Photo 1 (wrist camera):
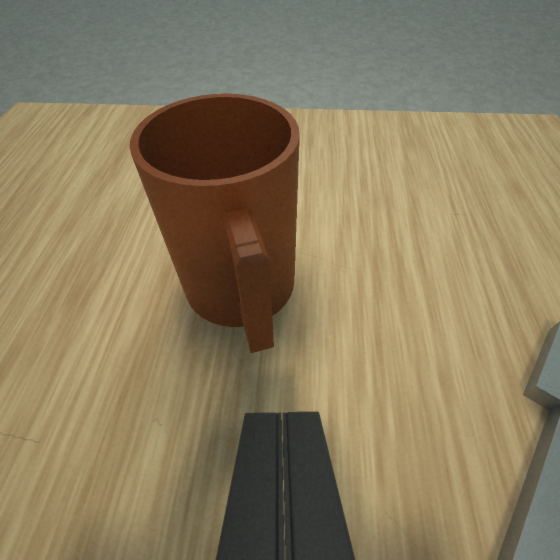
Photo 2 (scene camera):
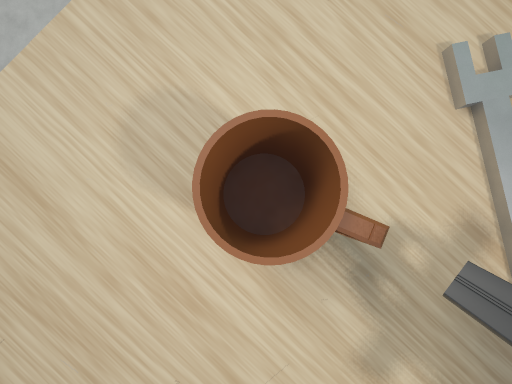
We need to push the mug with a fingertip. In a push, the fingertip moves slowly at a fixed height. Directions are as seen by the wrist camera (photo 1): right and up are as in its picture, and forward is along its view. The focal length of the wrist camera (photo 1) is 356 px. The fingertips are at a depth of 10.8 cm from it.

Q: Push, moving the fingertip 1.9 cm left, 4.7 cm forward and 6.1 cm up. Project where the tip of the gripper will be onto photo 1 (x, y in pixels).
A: (238, 244)

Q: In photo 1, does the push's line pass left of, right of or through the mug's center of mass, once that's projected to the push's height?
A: Through it

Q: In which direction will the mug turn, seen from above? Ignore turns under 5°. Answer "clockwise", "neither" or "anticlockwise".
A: neither
